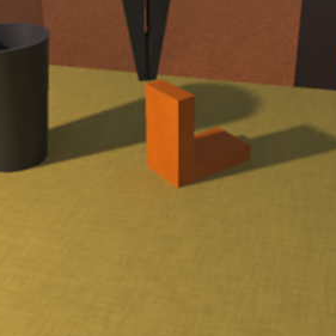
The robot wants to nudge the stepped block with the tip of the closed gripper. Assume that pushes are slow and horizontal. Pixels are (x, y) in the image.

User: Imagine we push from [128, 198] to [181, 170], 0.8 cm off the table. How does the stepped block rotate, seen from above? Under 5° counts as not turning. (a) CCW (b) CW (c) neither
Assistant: a
